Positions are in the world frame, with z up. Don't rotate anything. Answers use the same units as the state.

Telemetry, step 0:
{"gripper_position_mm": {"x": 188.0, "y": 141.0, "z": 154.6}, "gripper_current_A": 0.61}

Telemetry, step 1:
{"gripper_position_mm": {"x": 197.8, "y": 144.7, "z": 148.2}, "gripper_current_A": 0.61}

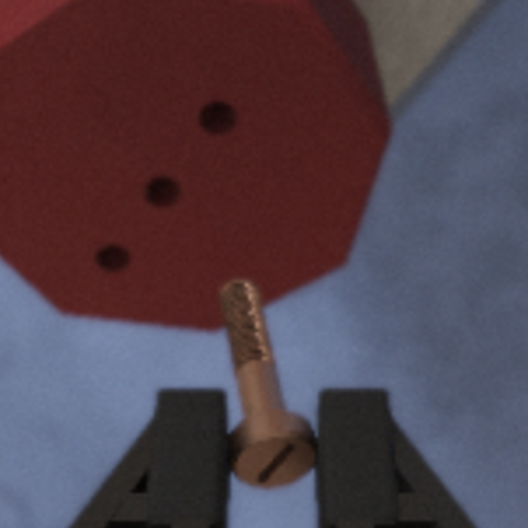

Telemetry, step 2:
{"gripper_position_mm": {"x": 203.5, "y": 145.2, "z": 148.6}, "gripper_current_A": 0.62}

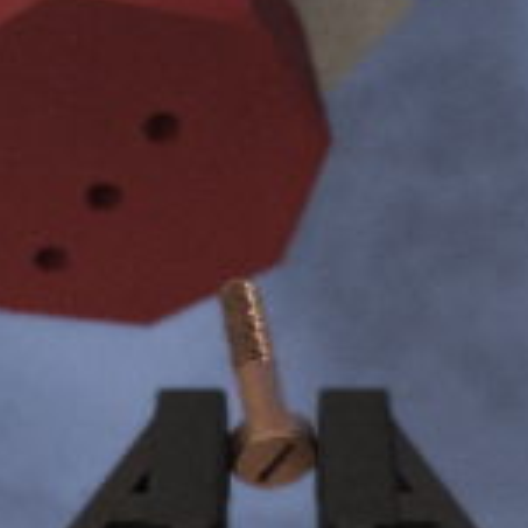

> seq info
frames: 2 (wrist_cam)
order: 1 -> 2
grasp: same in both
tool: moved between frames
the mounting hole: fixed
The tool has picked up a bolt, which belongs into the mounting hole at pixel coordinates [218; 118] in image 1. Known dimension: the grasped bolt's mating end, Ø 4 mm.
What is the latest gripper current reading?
0.62 A
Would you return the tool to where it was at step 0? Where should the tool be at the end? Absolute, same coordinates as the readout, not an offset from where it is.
{"x": 188.0, "y": 141.0, "z": 154.6}
